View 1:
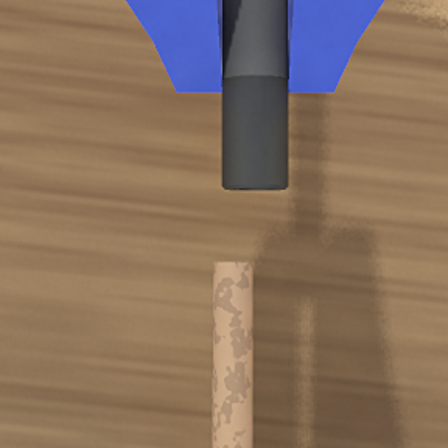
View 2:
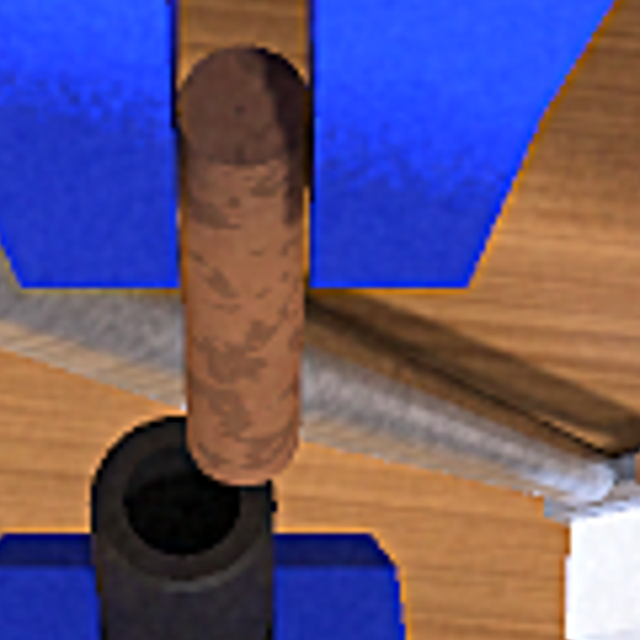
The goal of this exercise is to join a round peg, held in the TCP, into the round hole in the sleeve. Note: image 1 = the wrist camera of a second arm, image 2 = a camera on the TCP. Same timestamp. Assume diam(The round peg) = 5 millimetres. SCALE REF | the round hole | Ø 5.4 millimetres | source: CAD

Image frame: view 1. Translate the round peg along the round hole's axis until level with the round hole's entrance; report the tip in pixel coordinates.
x=233, y=189
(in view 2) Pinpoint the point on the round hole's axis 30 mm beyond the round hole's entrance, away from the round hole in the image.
x=173, y=249
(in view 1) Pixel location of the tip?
x=233, y=261
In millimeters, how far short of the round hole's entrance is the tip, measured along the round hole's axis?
9 mm
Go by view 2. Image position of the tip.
x=243, y=432
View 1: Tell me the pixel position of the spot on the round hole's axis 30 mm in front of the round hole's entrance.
x=255, y=433
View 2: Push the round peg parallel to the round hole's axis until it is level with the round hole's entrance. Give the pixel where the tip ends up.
x=243, y=501
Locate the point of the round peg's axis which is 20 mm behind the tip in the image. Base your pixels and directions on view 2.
x=243, y=259
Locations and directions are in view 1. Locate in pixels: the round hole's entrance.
x=255, y=189
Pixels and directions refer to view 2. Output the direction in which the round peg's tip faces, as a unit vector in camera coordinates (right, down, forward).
[0.00, 0.44, 0.90]
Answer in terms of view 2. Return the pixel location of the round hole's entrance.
x=182, y=499
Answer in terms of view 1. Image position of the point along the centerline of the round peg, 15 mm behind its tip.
x=232, y=384
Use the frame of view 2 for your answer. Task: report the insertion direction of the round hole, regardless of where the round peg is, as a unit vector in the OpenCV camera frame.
[0.00, 0.44, 0.90]
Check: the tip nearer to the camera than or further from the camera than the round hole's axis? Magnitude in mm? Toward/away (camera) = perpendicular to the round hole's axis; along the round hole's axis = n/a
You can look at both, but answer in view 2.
0 mm
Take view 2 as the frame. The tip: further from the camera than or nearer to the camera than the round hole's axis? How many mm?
0 mm
